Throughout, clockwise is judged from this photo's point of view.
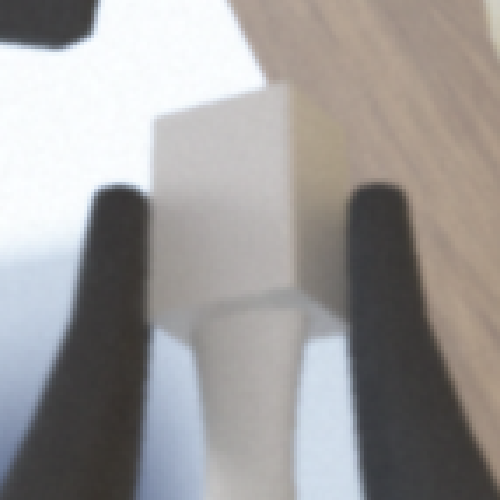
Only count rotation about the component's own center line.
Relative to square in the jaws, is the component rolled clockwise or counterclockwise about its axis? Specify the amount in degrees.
Counterclockwise, 29°
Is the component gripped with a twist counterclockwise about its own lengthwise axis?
Yes
